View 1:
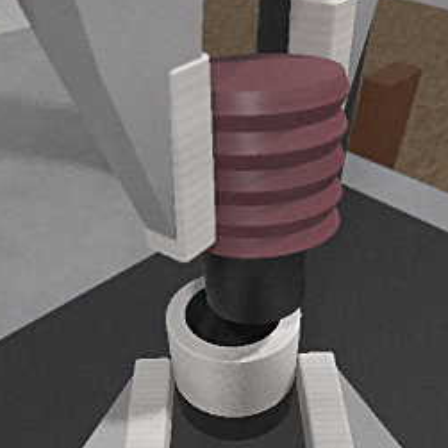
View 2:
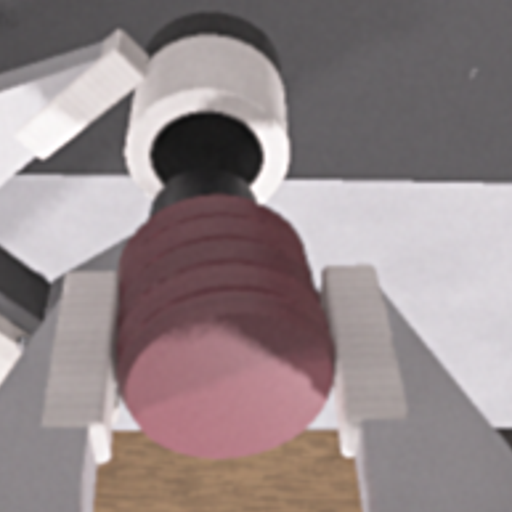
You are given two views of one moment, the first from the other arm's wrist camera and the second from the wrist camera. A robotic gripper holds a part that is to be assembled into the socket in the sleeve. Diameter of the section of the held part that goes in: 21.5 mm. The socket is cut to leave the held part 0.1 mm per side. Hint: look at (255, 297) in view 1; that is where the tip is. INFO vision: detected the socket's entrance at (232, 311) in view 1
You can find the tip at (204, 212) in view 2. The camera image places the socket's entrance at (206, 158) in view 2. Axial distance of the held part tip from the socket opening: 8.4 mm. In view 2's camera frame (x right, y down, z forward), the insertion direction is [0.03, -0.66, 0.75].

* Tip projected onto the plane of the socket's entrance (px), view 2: (205, 185)
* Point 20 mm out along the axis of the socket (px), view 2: (203, 227)
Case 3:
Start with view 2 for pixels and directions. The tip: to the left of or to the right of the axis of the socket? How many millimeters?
0.1 mm left
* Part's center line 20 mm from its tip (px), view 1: (254, 211)
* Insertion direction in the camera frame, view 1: [0.03, 0.71, 0.71]
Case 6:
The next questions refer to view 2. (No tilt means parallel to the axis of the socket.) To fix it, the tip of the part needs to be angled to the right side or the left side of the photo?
It needs to be angled to the right side.
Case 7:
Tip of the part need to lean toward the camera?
Yes
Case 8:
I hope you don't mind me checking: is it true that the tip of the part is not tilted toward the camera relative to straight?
Yes
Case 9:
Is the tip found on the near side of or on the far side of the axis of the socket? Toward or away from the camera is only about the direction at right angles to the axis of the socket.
Far side
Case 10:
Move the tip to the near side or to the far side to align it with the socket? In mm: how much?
6.8 mm to the near side
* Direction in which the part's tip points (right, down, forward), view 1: [0.05, 0.81, 0.59]
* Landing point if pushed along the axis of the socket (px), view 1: (254, 325)
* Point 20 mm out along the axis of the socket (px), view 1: (230, 242)
